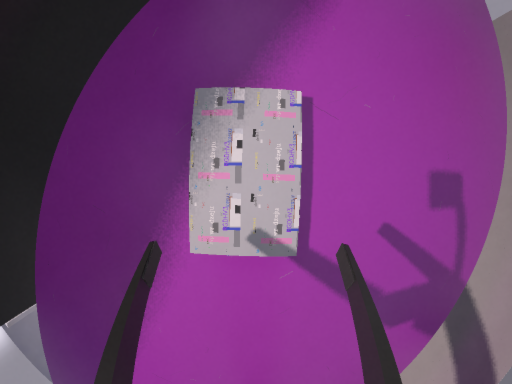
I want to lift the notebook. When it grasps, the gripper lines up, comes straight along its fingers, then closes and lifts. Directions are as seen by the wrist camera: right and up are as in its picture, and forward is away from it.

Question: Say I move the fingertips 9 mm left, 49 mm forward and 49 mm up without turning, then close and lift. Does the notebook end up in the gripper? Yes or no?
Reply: Yes

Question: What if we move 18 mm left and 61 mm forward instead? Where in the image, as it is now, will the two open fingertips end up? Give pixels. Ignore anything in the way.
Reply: [171, 228] and [292, 231]

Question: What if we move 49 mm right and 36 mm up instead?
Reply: [242, 183] and [404, 188]
